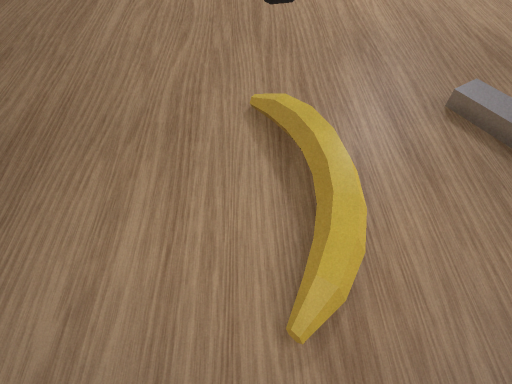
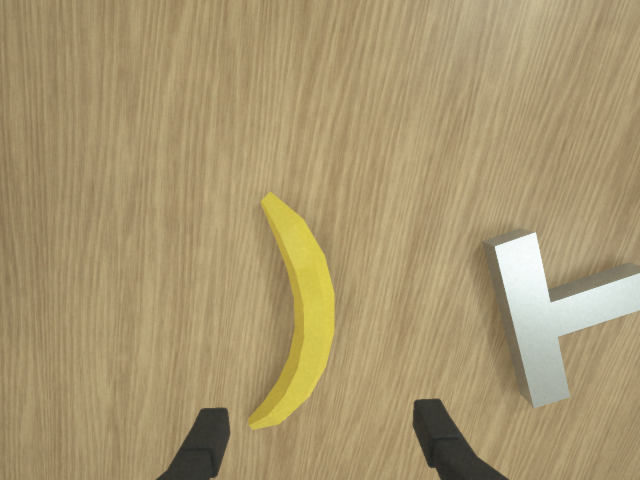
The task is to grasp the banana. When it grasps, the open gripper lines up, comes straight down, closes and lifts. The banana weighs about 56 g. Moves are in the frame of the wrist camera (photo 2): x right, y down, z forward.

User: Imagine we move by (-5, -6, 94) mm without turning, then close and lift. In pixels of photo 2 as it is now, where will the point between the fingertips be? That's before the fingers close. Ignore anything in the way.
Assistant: (313, 327)

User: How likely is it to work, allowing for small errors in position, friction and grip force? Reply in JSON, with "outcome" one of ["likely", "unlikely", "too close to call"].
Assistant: {"outcome": "likely"}
